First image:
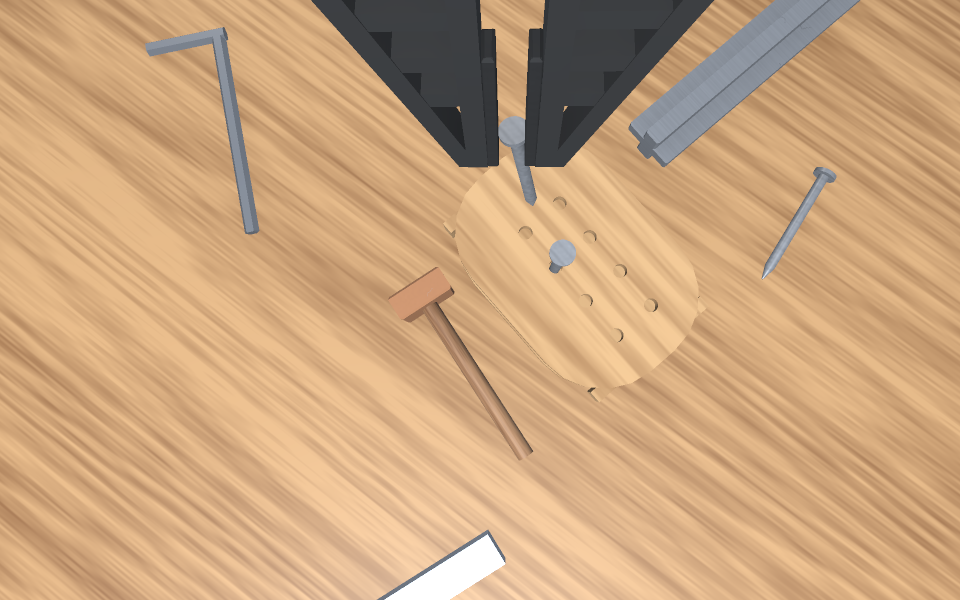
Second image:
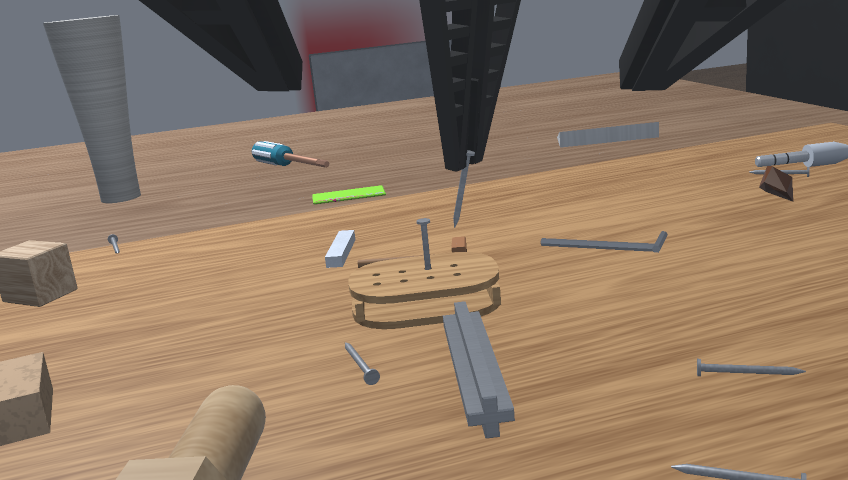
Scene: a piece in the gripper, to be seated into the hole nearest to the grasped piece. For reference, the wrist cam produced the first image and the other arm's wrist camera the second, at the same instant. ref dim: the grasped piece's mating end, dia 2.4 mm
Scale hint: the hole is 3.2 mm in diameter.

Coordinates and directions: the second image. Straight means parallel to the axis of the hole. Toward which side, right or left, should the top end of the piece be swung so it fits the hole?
left
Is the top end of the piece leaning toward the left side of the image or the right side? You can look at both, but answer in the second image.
Right side
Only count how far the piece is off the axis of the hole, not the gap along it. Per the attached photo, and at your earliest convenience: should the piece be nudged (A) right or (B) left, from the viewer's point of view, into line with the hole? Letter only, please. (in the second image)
B
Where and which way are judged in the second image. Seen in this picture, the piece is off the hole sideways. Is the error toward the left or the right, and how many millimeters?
Toward the right, 1.6 mm
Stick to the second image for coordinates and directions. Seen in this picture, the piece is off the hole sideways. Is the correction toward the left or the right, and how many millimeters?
Toward the left, 1.6 mm
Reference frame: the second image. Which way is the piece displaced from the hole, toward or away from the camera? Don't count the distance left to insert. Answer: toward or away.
toward
